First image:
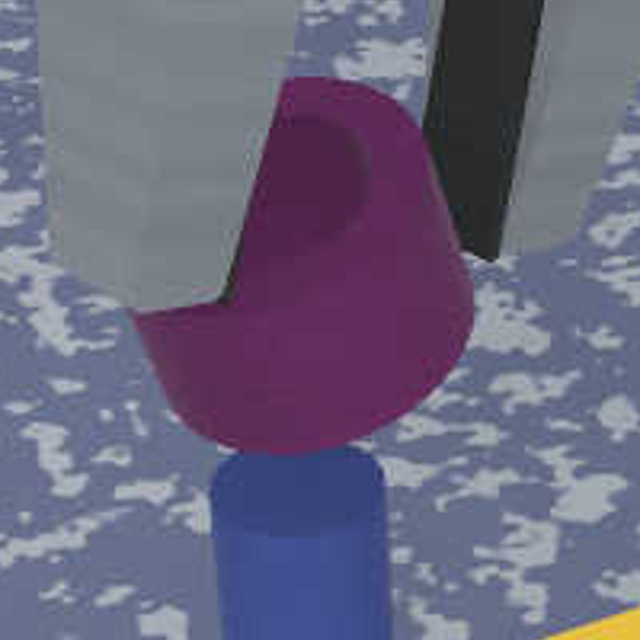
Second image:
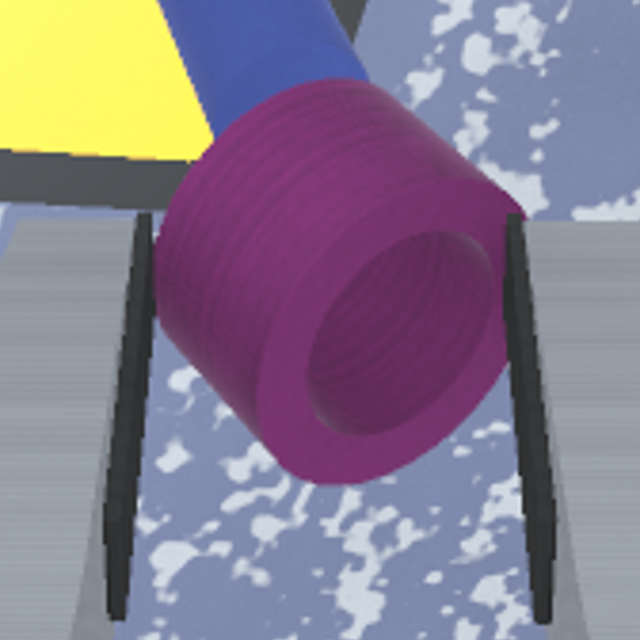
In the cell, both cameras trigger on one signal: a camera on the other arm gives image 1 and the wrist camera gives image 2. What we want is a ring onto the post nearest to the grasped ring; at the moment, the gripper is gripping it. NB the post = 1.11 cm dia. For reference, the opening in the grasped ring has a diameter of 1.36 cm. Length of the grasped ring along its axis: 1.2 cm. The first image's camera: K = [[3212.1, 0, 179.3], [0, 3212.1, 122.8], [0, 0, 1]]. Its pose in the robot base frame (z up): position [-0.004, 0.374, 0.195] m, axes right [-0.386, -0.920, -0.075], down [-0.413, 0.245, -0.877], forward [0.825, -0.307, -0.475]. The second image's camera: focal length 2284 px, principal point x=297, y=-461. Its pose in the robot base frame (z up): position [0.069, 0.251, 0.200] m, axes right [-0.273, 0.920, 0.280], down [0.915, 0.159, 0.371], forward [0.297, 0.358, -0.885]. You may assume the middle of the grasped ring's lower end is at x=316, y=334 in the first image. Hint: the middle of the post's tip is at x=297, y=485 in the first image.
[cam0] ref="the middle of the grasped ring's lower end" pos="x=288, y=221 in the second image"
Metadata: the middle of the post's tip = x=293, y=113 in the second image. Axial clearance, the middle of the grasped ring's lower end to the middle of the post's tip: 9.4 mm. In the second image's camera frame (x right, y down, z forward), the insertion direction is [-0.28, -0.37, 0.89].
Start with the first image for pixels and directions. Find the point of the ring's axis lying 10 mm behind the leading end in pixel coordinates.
x=272, y=219
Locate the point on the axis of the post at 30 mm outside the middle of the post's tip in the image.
x=266, y=58
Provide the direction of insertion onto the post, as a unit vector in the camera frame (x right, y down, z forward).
[0.08, 0.88, 0.47]
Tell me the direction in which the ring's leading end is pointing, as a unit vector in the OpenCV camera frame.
[0.29, 0.73, 0.62]
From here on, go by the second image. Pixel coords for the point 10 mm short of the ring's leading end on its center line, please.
x=380, y=312
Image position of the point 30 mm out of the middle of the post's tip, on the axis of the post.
x=445, y=437
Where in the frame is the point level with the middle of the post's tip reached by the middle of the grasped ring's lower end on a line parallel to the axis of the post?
x=249, y=131
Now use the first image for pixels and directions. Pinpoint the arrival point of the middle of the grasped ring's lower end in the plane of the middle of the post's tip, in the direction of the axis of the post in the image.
x=324, y=459
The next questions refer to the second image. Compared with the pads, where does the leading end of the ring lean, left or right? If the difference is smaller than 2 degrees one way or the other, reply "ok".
Left
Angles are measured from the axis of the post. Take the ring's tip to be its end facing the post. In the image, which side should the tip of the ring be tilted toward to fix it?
Right
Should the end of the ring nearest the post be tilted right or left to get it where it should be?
right
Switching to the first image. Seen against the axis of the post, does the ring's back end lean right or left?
Left
